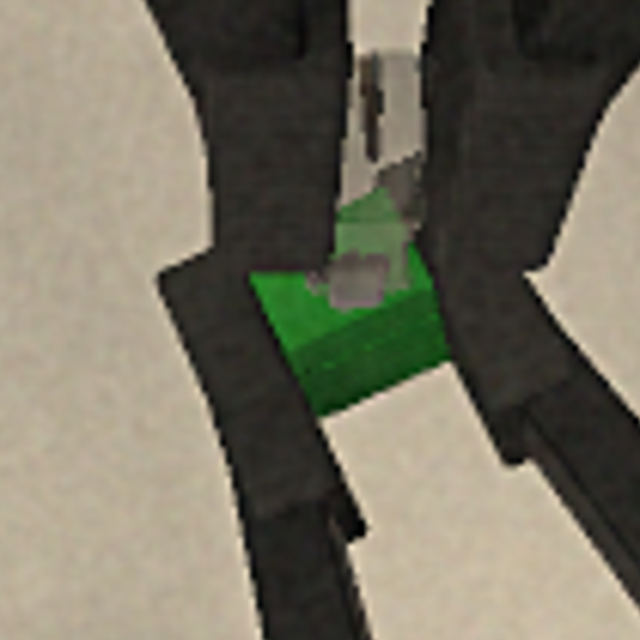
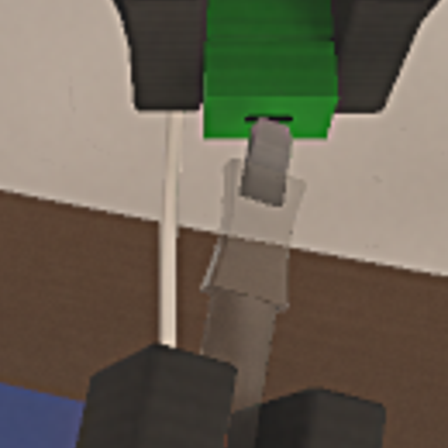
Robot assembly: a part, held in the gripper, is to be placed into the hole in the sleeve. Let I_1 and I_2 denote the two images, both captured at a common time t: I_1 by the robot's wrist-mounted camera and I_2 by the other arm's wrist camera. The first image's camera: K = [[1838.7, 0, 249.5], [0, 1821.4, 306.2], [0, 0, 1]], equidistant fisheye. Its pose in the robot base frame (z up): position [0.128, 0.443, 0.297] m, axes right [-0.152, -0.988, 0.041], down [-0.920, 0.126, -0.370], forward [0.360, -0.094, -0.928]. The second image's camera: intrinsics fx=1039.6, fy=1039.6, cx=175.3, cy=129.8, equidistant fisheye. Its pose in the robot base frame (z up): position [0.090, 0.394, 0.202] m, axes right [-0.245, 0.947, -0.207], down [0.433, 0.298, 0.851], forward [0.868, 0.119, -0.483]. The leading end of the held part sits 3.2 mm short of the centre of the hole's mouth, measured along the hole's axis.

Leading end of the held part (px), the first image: [354, 304]
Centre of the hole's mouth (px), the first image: [334, 268]
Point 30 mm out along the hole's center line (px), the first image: [285, 133]
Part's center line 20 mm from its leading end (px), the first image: [368, 207]
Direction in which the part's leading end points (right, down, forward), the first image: [0.00, 0.39, 0.92]
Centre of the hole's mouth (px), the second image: [268, 119]
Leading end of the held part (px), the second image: [273, 123]
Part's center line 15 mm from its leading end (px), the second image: [253, 247]
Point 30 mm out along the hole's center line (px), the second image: [278, 371]
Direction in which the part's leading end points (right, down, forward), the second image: [0.18, -0.87, 0.45]
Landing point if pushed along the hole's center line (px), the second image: [272, 97]
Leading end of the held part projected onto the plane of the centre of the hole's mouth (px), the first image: [358, 316]

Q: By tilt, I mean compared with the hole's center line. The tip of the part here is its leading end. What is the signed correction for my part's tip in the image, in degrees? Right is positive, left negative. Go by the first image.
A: 10.6°

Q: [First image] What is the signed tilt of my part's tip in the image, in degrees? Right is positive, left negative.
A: -10.6°

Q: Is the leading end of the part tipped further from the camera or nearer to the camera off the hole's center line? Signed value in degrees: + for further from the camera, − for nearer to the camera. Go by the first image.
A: -0.2

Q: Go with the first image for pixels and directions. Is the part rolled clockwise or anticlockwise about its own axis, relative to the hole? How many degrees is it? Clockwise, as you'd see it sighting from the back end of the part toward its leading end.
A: Unclear from this view: probably between 42.0 degrees clockwise and 13.0 degrees clockwise. A closer look or another angle would help.

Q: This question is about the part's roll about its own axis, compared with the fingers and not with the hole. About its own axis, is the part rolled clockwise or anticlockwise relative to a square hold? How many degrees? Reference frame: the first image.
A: Unclear from this view: probably between 7.0 degrees clockwise and 21.0 degrees anticlockwise. I'd look again from closer, or from another side.

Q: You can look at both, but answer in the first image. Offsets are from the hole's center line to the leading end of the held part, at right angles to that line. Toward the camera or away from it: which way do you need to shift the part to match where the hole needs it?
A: Away

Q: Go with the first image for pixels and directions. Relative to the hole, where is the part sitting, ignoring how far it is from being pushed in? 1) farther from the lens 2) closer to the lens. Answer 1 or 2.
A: 2

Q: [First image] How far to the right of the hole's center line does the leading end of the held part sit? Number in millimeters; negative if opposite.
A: 0.6

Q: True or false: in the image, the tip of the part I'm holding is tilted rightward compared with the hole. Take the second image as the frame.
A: True

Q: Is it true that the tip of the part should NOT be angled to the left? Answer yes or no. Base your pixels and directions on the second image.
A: no
